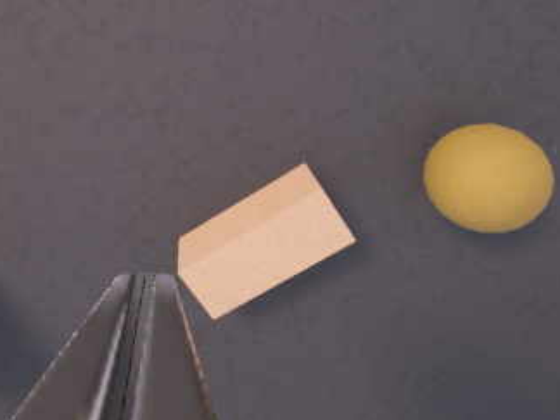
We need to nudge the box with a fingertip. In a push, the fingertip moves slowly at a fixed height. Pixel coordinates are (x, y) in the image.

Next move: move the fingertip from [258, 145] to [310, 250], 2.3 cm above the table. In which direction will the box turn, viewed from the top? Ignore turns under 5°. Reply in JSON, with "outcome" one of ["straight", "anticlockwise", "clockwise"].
{"outcome": "clockwise"}
